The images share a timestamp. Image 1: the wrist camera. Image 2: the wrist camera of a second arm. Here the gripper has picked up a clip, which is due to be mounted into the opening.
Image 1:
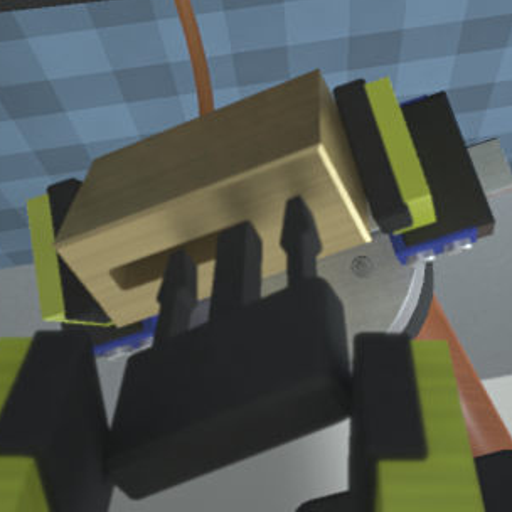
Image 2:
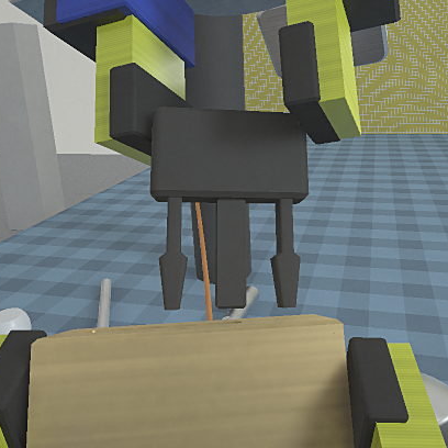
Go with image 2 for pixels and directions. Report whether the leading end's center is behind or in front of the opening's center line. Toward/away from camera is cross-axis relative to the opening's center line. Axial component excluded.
Behind
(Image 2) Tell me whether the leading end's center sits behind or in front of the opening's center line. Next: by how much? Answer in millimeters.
1.4 mm behind
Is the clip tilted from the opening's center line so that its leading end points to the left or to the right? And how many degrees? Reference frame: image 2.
2° left
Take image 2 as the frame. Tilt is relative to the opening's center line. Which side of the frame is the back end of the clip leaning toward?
Right
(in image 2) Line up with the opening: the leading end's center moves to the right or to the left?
Left
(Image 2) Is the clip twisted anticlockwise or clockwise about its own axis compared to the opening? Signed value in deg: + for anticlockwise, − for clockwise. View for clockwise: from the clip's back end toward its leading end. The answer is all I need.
4
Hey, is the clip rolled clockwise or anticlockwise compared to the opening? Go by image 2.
Anticlockwise
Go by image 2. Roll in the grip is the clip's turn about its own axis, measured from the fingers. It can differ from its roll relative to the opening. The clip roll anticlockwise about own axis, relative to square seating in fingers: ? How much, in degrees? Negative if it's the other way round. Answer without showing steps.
28
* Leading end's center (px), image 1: [240, 235]
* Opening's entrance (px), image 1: [183, 256]
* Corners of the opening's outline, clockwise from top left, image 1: [106, 270], [249, 218], [263, 242], [122, 292]
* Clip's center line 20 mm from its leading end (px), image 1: [233, 326]
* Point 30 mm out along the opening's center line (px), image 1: [148, 407]
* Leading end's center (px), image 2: [230, 308]
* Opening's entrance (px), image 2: [165, 326]
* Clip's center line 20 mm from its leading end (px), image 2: [230, 203]
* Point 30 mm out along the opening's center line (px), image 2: [163, 166]
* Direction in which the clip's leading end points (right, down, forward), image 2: [0.01, 0.97, -0.23]
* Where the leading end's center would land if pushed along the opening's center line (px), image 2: [231, 321]
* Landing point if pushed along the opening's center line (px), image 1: [242, 226]
